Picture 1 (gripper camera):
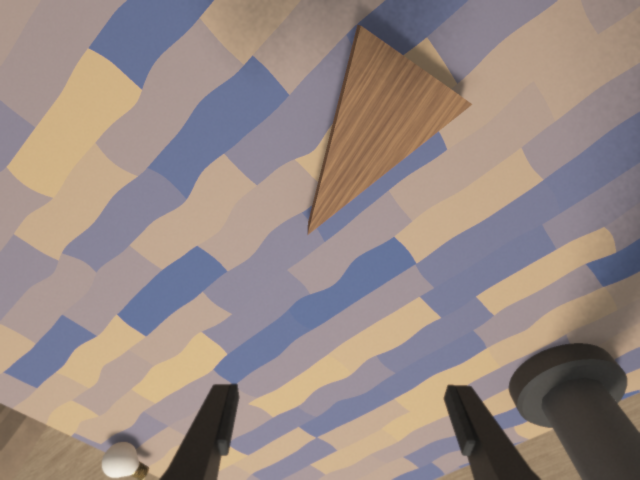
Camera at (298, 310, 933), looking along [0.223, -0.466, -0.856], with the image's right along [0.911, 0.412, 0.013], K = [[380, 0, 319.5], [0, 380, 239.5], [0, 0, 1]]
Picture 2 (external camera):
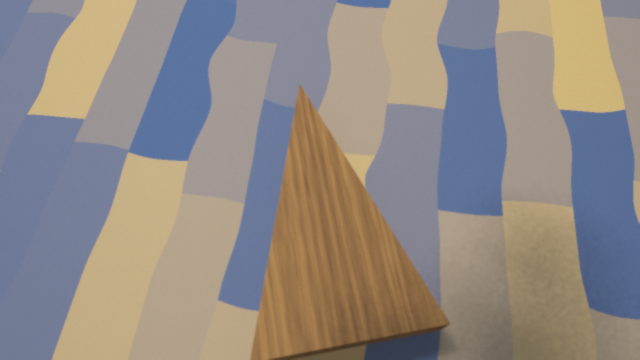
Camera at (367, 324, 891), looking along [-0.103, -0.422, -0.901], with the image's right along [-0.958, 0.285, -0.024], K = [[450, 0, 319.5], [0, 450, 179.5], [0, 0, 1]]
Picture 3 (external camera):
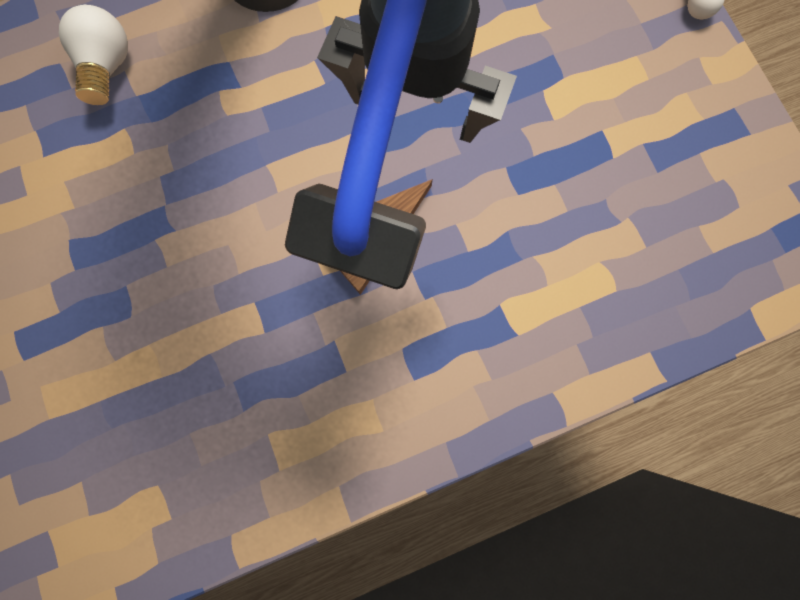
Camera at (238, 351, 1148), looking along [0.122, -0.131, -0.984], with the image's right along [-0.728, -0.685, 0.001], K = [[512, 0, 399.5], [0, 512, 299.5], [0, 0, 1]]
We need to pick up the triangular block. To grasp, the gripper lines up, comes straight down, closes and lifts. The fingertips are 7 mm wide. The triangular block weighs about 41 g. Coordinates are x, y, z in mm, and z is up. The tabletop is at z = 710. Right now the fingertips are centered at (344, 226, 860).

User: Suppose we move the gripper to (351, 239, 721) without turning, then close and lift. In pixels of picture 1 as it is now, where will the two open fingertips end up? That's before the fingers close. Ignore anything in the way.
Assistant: (296, 179) and (397, 181)

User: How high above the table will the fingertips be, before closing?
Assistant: 11 mm

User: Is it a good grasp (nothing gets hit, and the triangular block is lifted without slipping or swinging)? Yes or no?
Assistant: Yes
